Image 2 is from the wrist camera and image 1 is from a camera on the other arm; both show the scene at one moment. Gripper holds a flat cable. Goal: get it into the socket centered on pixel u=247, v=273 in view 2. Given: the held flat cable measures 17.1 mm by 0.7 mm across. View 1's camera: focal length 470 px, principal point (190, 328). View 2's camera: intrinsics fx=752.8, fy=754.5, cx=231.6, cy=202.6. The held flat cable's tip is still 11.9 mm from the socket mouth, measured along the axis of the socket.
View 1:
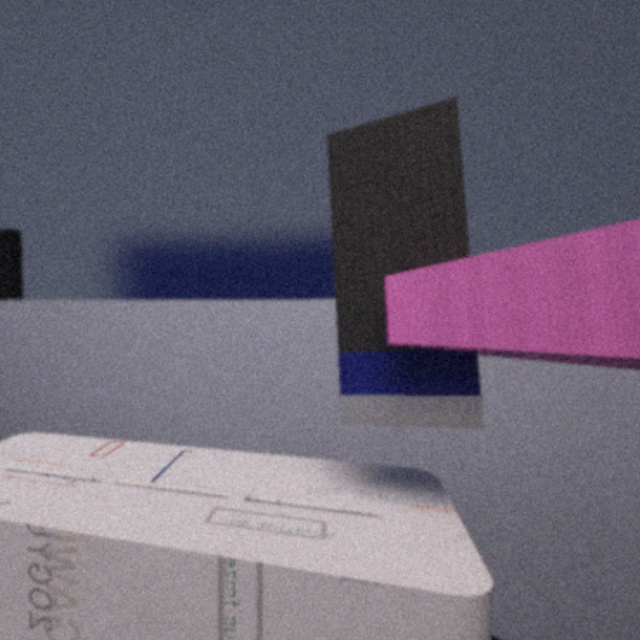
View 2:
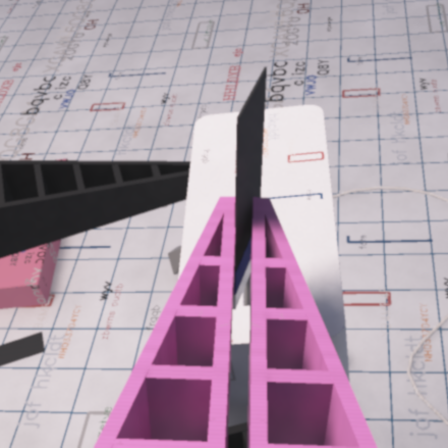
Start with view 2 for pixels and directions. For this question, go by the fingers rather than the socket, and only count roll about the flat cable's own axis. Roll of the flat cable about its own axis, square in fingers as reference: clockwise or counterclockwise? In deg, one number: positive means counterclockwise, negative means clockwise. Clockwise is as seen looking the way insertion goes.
-15
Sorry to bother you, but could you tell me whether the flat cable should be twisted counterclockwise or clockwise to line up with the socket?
Counterclockwise
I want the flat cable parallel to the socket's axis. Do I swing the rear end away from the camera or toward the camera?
toward
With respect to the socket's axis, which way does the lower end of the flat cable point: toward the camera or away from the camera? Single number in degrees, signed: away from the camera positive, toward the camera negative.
-2
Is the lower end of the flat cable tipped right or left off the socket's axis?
left
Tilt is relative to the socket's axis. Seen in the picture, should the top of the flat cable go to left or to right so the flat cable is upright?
left
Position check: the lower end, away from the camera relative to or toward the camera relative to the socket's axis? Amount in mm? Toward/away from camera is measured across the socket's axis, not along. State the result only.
12.4 mm toward
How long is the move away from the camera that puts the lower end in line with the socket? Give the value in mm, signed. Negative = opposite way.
12.4
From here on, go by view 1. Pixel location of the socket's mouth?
(309, 506)
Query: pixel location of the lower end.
(407, 426)
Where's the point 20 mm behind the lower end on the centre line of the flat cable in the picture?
(398, 277)
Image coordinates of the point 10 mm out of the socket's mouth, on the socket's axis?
(310, 435)
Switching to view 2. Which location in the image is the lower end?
(246, 279)
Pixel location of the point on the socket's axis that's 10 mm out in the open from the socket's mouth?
(241, 242)
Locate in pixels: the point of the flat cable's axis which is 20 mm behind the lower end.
(248, 200)
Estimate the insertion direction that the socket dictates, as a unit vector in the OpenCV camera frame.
[0.14, 0.73, 0.66]
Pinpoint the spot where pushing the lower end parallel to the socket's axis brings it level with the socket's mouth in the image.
(253, 317)
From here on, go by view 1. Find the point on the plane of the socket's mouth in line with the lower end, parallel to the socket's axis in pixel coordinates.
(405, 513)
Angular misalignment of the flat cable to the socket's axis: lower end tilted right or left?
right
